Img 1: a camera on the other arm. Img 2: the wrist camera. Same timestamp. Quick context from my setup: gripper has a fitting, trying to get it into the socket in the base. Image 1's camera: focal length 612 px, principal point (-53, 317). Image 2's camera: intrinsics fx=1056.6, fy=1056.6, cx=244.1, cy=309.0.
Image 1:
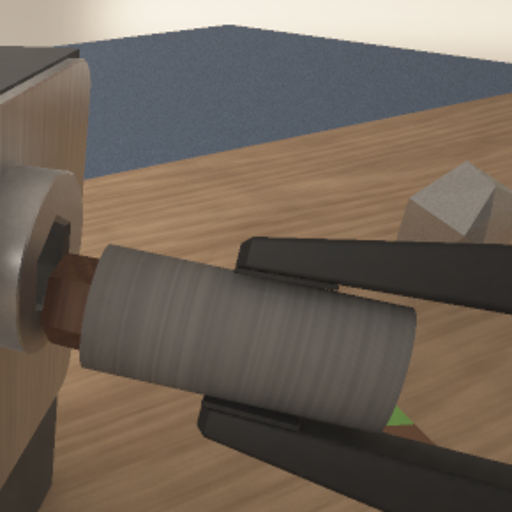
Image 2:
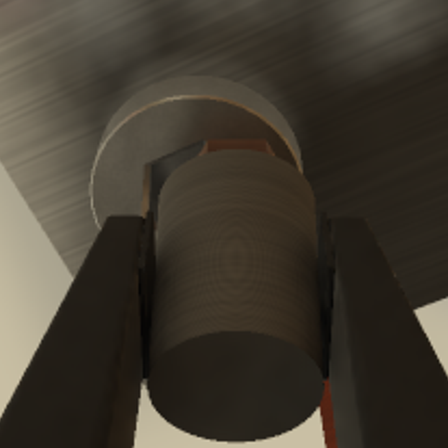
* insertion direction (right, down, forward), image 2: [0.00, -0.53, 0.85]
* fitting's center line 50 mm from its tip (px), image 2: (236, 352)
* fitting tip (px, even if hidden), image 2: (236, 182)
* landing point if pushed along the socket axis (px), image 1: (52, 297)
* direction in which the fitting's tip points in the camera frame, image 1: [-0.88, -0.22, 0.43]

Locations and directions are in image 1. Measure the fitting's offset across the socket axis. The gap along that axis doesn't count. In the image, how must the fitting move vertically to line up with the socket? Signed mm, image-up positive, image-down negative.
+6.3 mm

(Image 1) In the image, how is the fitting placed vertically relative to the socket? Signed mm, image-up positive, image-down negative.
-6.3 mm
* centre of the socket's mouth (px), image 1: (53, 265)
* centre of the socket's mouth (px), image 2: (197, 198)
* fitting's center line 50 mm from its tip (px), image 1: (340, 359)
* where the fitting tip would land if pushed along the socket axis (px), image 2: (236, 180)
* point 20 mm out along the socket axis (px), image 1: (158, 285)
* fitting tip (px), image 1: (56, 297)

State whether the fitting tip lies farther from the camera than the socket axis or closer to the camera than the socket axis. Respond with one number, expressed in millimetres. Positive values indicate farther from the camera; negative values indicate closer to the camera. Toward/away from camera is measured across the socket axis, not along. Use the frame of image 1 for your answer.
3.9
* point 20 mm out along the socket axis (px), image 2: (193, 256)
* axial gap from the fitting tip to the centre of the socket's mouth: 0.8 mm

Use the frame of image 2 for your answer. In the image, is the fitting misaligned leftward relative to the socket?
No

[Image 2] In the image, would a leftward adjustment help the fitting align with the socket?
Yes
